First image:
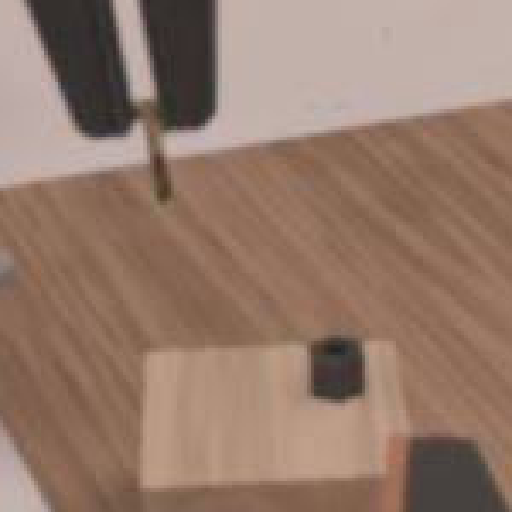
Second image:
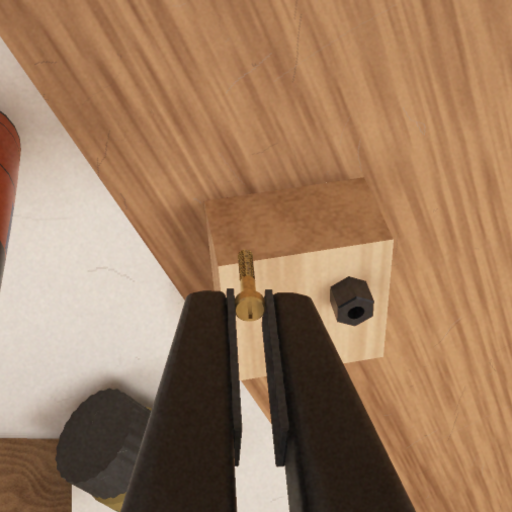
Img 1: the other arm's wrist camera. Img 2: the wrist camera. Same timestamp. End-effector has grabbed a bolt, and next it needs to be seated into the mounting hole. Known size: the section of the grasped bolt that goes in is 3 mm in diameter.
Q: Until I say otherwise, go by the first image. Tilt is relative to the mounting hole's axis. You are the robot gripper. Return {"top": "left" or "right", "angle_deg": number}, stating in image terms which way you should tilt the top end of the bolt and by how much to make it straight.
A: {"top": "right", "angle_deg": 6}

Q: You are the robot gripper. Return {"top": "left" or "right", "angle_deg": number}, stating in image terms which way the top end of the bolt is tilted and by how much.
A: {"top": "left", "angle_deg": 6}

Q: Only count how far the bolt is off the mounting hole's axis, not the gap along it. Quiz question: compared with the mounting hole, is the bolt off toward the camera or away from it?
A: Away from it

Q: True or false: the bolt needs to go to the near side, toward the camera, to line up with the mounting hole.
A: True

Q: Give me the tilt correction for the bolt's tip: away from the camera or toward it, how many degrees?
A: Away from the camera, 7°
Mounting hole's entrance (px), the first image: [336, 348]
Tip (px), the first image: [165, 201]
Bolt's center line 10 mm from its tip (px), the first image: [155, 145]
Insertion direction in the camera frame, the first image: [-0.04, 0.85, 0.53]
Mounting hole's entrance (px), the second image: [356, 312]
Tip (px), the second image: [245, 255]
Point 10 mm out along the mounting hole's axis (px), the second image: [367, 343]
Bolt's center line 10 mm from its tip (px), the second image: [247, 285]
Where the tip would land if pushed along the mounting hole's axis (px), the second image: [236, 220]
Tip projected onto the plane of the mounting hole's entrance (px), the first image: [170, 260]

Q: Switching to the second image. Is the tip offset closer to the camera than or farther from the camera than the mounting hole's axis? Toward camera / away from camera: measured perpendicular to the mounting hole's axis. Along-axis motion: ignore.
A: Closer

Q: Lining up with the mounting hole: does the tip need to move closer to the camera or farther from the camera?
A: Farther

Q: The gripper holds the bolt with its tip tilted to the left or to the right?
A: The tip is tilted to the right.

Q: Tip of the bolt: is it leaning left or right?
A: Right.
